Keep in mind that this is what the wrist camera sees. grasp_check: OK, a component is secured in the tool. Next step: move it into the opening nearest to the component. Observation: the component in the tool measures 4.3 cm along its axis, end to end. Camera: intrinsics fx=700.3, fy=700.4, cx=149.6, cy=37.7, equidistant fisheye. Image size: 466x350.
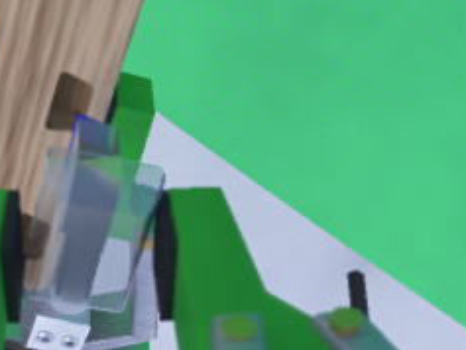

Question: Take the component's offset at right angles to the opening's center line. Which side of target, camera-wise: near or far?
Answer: Far.

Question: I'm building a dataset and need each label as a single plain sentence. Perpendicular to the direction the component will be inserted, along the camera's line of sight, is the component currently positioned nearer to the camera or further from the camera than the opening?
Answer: It is positioned further from the camera.

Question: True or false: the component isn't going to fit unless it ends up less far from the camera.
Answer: True

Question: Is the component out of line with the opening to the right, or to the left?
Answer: right

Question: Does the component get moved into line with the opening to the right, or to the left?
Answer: left

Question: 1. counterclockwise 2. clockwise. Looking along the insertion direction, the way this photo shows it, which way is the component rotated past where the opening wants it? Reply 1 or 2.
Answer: 1

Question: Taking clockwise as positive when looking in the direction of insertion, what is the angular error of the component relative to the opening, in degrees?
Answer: -3°

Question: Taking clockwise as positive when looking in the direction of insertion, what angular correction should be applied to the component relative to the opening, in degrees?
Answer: 3°
